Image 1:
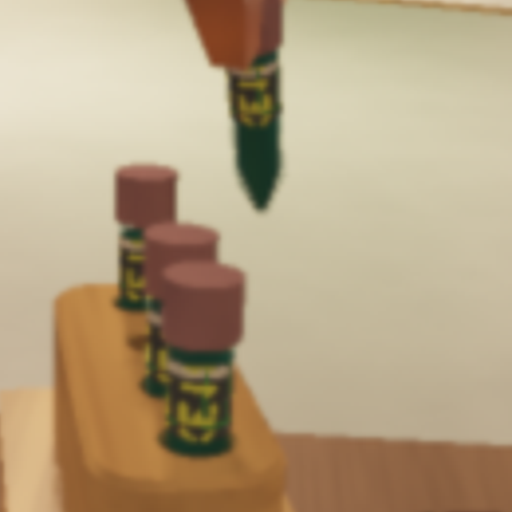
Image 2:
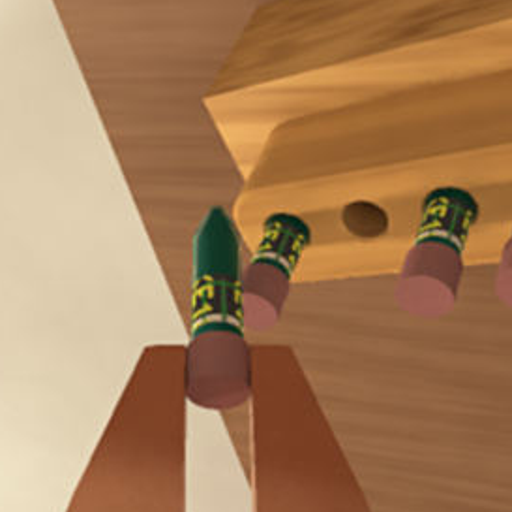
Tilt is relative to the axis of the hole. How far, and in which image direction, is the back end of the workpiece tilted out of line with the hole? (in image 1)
6° to the left
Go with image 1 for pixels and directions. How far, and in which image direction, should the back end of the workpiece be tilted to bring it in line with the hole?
6° to the right
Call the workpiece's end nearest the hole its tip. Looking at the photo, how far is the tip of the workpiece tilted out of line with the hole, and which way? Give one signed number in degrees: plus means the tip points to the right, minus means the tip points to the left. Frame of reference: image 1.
6°
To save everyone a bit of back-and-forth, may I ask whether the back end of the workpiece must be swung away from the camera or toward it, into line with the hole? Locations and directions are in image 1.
Away
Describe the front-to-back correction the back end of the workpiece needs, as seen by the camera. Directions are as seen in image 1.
Leaning away from the camera
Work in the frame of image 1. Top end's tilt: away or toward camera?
toward
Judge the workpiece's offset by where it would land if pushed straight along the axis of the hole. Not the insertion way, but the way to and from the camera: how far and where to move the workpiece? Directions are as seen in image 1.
21.4 mm closer to the camera
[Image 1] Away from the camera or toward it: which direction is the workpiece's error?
Away from the camera.
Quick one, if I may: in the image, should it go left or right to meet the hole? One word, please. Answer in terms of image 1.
left
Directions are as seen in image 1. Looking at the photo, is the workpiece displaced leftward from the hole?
No
